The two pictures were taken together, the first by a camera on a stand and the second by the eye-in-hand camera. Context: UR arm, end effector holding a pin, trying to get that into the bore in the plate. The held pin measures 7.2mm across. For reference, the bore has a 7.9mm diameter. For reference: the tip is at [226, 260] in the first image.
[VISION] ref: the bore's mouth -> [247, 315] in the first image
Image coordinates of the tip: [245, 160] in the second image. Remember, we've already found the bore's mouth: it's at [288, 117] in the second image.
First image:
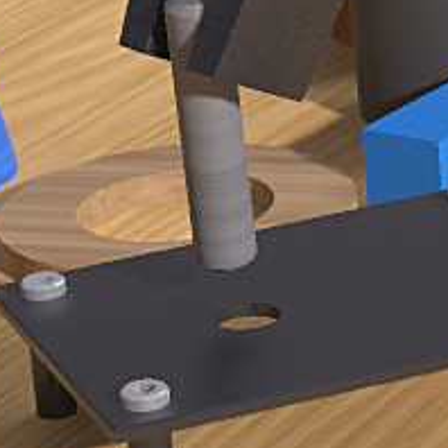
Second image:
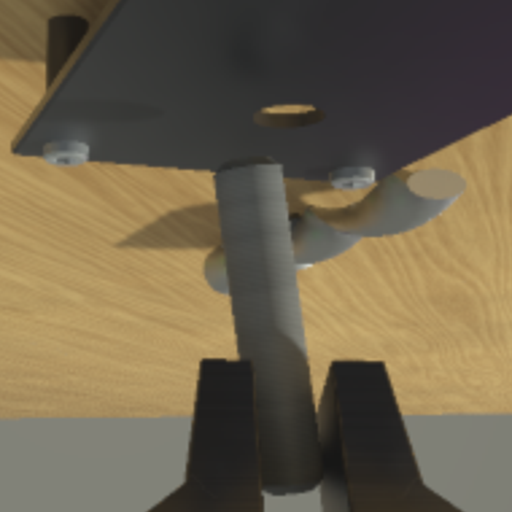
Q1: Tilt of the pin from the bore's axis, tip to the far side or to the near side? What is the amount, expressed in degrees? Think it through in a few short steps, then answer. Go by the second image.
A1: If it were straight, the pin would be seen about 74° from end-on
It's seen about 82° from end-on
Its back end leans 82 - 74 = 8° to the far side, so its tip points to the near side
=> 8° to the near side

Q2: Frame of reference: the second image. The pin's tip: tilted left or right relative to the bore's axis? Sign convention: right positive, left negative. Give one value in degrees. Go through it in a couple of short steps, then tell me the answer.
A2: Tip at [245, 160]
30 mm back along its center line: [285, 442]
If it were straight, that would be at [247, 446]
The difference has a component of 37.2 px right
At about 9.77 px/mm, that's 37.2 / 9.77 = 3.8 mm
Its back end leans asin(3.8 / 30) = 7° that way, so its tip points left
=> -7

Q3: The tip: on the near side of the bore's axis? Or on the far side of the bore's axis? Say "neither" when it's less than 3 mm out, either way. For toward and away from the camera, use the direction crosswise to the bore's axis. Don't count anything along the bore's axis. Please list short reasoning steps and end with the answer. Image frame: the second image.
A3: The second image: tip at [245, 160], bore at [288, 117]
The first image: tip at [226, 260], bore at [247, 315]
Let g be the gap along the axis, d the offset away from the second image's camera, and s the offset to the right in the second image
s ≈ -4.6 mm
In the second image it looks 4.4 mm out along the axis: 0.95 g + 0.3 d + 0.01 s = 4.4
In the first image it looks -1.7 mm across the axis (right is positive): -0.74 d + 0.67 s = -1.7
Solving: g = 5.3 mm, d = -1.9 mm
=> neither
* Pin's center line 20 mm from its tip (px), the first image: [208, 111]
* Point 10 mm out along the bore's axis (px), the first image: [239, 234]
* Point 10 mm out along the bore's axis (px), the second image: [289, 208]
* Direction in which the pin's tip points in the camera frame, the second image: [-0.13, -0.99, 0.03]
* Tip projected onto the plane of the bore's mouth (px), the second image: [245, 113]
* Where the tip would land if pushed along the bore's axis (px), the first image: [230, 302]

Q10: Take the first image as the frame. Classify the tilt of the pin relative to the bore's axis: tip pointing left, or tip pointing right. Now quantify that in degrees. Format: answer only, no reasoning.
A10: 1° right
